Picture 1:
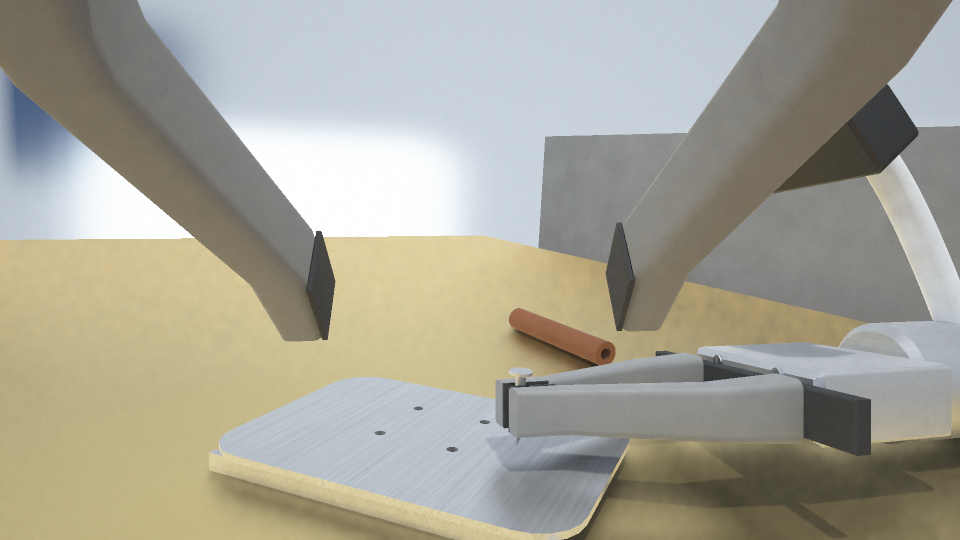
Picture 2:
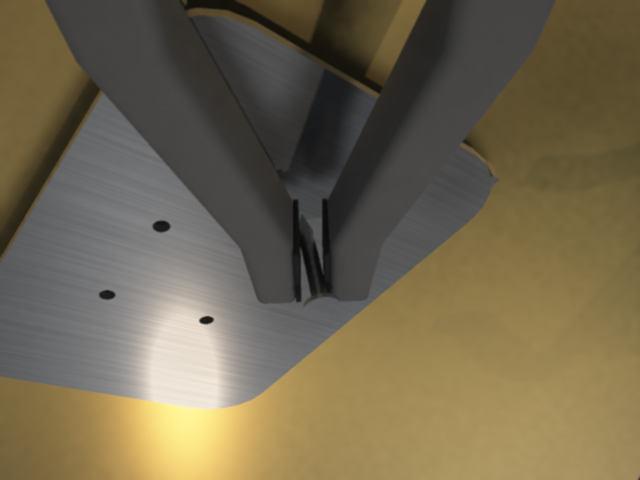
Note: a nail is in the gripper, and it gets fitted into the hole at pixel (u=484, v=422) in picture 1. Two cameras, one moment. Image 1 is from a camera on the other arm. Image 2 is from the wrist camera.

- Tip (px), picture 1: (516, 444)
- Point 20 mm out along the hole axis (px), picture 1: (487, 372)
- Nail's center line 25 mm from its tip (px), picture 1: (520, 374)
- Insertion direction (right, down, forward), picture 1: [-0.05, 0.99, 0.15]
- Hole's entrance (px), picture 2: (161, 226)
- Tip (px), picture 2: (301, 215)
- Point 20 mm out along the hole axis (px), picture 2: (163, 295)
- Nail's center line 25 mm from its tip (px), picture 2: (321, 303)
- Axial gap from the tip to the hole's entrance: 4 mm
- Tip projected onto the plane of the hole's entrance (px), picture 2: (298, 201)
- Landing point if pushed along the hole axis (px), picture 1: (516, 457)
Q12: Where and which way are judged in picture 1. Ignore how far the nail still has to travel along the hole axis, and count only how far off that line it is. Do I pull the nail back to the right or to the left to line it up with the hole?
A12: left
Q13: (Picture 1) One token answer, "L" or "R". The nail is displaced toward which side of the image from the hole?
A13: R
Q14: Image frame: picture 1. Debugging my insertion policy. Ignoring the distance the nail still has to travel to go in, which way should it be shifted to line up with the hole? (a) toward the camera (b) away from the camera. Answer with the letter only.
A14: b
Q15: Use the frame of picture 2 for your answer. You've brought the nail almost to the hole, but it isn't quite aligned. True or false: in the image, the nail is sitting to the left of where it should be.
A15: False
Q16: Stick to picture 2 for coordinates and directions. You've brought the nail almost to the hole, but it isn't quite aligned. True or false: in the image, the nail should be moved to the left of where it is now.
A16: True
